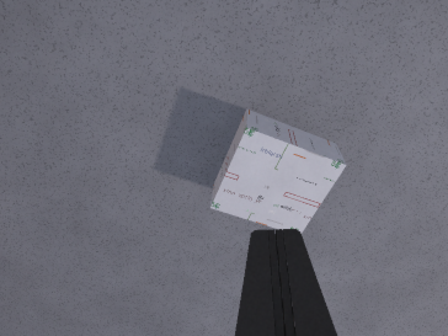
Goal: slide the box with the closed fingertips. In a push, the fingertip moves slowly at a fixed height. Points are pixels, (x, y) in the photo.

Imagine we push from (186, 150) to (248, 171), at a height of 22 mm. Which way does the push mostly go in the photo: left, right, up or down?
right

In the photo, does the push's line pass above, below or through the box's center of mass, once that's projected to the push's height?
Through it

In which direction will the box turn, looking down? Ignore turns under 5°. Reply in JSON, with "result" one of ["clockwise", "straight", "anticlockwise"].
{"result": "straight"}
